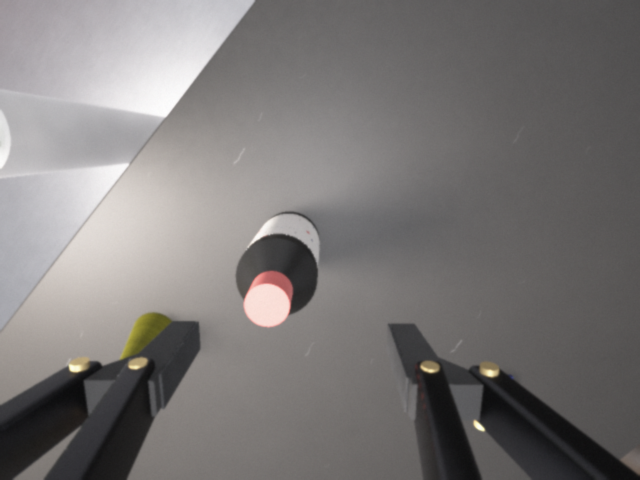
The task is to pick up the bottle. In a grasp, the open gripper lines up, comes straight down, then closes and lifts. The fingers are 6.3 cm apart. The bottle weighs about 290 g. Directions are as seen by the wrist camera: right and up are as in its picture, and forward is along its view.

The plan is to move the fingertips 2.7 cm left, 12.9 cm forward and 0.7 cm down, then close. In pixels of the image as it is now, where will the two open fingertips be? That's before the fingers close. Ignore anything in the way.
(216, 300) and (313, 301)

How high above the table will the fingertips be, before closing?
16.4 cm

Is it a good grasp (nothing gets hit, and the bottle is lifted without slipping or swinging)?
Yes

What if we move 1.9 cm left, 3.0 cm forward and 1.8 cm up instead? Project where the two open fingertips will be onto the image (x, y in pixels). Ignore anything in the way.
(173, 274) and (327, 275)

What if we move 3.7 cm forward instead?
(224, 315) and (373, 316)

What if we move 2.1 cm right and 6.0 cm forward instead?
(280, 306) and (411, 308)

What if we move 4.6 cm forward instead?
(229, 311) and (370, 312)
